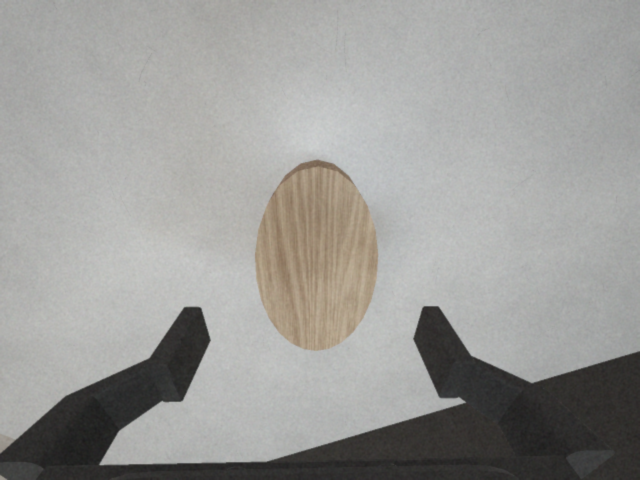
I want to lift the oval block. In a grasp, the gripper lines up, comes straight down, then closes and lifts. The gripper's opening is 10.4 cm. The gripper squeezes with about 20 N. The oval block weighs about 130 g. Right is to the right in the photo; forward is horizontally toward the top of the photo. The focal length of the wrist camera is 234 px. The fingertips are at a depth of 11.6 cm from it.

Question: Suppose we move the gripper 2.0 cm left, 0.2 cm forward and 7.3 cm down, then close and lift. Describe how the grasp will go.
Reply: A finger hits the oval block on the way in.

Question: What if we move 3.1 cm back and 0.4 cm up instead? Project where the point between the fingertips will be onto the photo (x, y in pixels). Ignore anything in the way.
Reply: (313, 369)

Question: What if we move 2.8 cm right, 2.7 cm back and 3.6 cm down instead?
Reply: (355, 310)
